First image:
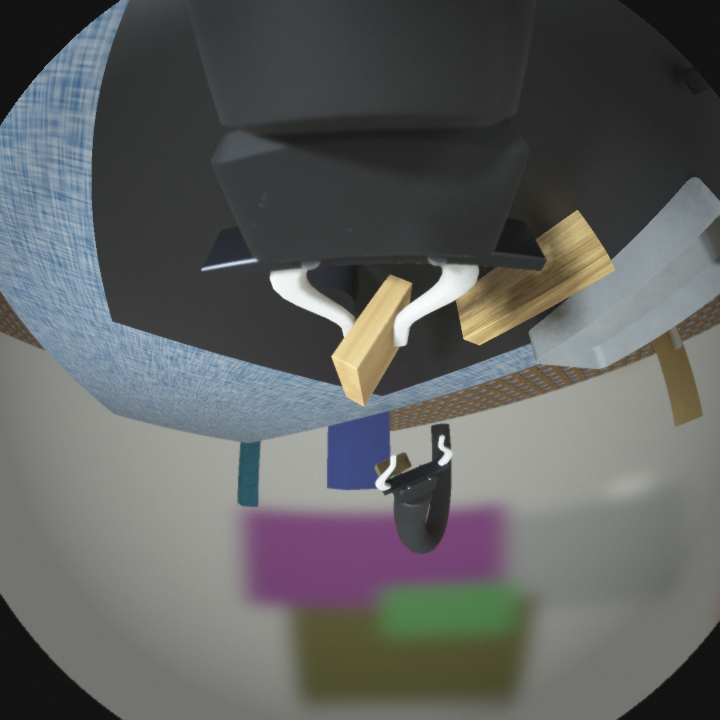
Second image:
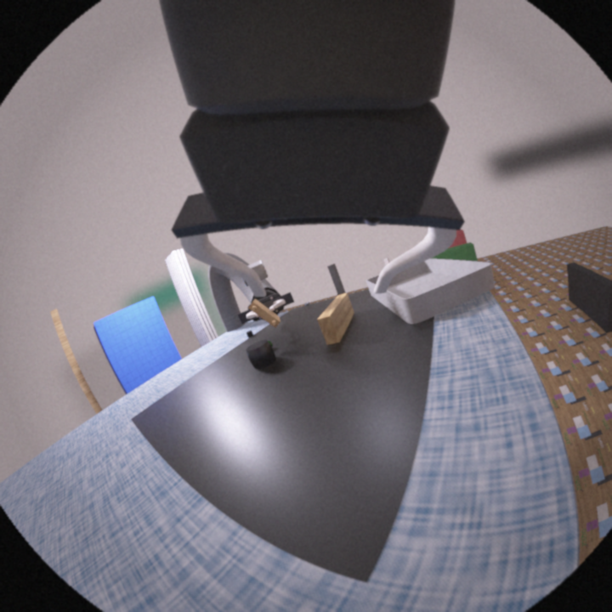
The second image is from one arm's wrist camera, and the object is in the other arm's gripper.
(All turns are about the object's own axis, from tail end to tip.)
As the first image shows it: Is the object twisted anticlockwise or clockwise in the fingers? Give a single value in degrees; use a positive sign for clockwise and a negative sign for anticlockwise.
30
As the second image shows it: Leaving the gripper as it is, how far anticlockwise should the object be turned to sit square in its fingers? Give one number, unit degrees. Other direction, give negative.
-30
